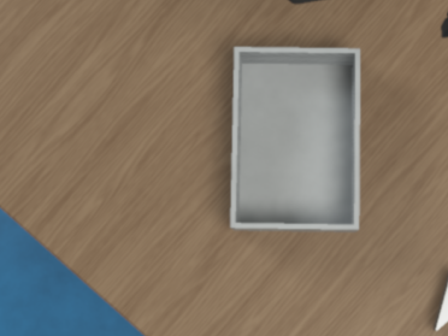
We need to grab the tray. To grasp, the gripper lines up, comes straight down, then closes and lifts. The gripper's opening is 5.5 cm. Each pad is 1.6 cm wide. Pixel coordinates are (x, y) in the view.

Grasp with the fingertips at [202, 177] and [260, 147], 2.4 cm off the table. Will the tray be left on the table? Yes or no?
No
